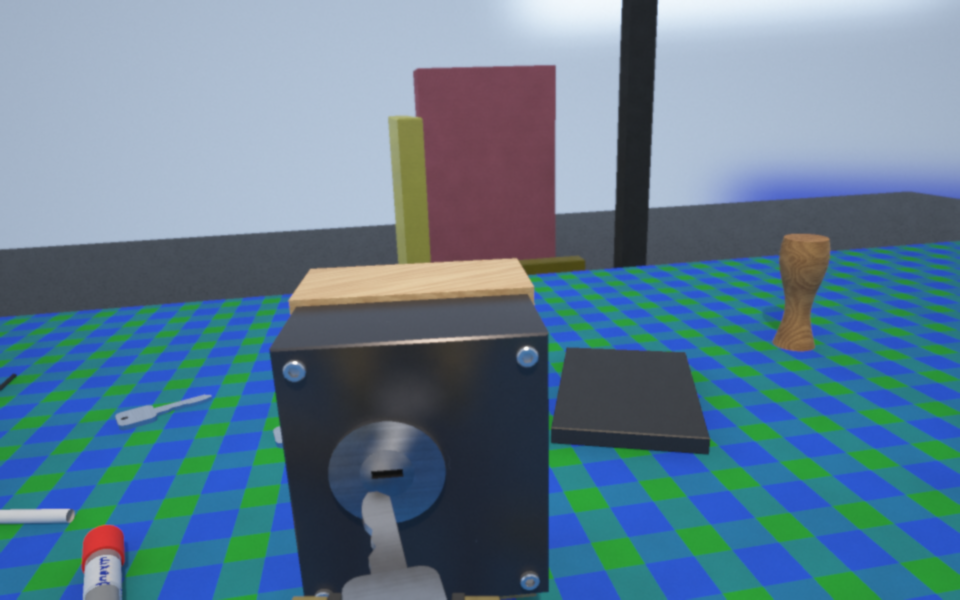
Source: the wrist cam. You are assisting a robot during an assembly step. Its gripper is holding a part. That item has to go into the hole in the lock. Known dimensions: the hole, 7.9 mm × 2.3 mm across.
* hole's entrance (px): (387, 473)
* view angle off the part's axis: 32 degrees
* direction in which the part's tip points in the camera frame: [-0.27, -0.25, 0.93]
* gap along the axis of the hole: 0.36 cm
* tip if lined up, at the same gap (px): (386, 481)
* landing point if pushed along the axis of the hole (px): (373, 487)
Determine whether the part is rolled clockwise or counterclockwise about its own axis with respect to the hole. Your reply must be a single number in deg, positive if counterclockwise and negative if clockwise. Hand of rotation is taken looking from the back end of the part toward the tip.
-2
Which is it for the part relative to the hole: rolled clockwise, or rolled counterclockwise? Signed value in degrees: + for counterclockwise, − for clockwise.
-2
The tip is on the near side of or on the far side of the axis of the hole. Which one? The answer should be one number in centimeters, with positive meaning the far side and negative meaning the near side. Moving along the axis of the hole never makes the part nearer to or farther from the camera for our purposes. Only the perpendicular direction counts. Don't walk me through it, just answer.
0.41
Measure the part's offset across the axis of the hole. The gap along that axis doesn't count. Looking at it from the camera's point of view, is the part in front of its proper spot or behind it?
behind
